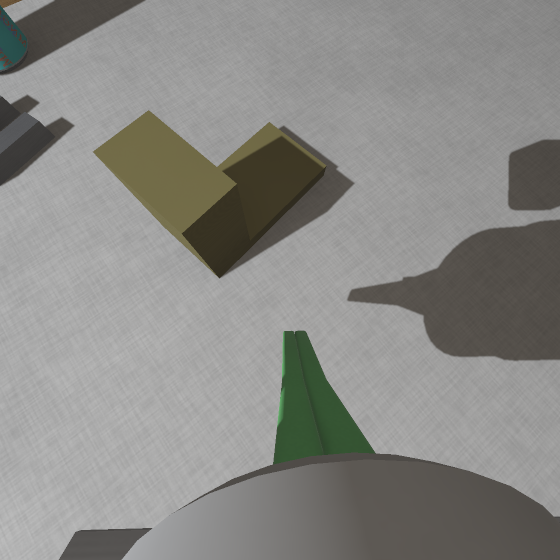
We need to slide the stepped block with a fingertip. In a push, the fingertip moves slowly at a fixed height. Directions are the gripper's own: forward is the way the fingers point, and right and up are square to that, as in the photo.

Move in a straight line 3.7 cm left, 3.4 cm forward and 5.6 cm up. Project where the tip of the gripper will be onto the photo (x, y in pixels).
(224, 212)

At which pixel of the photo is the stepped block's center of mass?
(214, 201)

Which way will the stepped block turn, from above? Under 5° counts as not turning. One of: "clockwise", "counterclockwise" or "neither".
neither

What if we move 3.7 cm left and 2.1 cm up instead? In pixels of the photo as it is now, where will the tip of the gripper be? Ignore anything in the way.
(213, 295)

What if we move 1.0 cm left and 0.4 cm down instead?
(273, 343)

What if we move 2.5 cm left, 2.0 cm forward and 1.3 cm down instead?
(247, 338)

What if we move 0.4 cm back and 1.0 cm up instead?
(295, 321)

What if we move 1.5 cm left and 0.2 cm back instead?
(264, 338)

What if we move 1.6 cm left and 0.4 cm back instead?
(261, 340)
